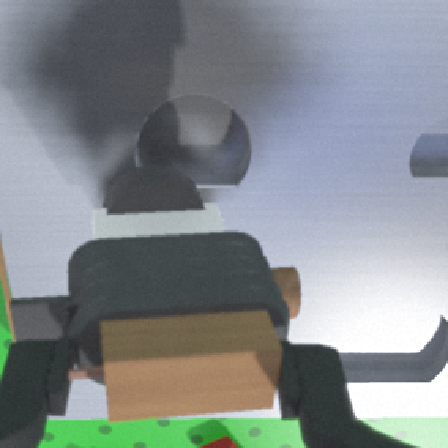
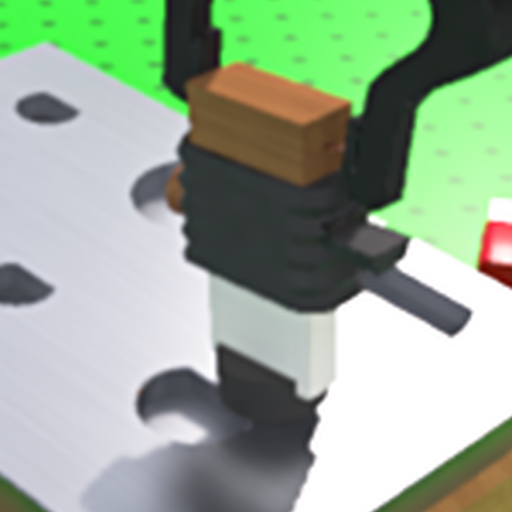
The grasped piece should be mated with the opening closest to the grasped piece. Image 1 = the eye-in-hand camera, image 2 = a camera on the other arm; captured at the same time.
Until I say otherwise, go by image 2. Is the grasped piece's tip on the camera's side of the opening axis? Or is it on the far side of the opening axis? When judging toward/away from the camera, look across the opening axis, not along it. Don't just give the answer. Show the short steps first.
Image 2: tip at [274, 391], opening at [197, 402]
Image 1: tip at [152, 212], opening at [193, 154]
Let g be the gap along the axis, d the offset away from image 2's camera, and s the offset to the right in image 2
s ≈ 15.0 mm
In image 2 it looks 2.7 mm out along the axis: 0.79 g + 0.61 d - 0.02 s = 2.7
In image 1 it looks -10.4 mm across the axis (right is positive): 0.57 d - 0.82 s = -10.4
Solving: g = 1.2 mm, d = 3.3 mm
Final answer: Far side
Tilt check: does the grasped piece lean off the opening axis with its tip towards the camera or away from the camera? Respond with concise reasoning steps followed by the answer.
Tip at [274, 391]
50 mm back along its center line: [269, 144]
If it were straight, that would be at [292, 154]
The difference has a component of 10.5 px away from the camera
At about 2.91 px/mm, that's 10.5 / 2.91 = 3.6 mm
Its tail end leans asin(3.6 / 50) = 4° that way, so its tip points towards the camera
Final answer: Towards
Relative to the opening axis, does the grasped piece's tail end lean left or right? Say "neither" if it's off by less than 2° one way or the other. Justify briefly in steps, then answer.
Tip at [274, 391]
50 mm back along its center line: [269, 144]
If it were straight, that would be at [292, 154]
The difference has a component of 23.3 px left
At about 5.82 px/mm, that's 23.3 / 5.82 = 4.0 mm
Its tail end leans asin(4.0 / 50) = 5° that way, so its tip points right
Final answer: Left
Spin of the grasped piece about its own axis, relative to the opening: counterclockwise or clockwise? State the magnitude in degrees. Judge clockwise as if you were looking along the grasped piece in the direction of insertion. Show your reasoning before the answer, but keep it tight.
Across its tip, its midline runs from [235, 371] to [314, 412]
Matched to the opening, that would run from [235, 371] to [314, 412]
So it's rolled about 0°
Final answer: 0°
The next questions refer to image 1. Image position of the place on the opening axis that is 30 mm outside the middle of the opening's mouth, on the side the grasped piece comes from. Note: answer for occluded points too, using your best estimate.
[200, 221]
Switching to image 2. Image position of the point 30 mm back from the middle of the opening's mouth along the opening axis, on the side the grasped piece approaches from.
[201, 268]
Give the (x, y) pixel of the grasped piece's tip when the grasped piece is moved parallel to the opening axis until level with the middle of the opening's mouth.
[274, 396]
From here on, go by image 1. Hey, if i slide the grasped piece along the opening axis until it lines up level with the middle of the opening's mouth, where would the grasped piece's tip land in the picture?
[152, 209]
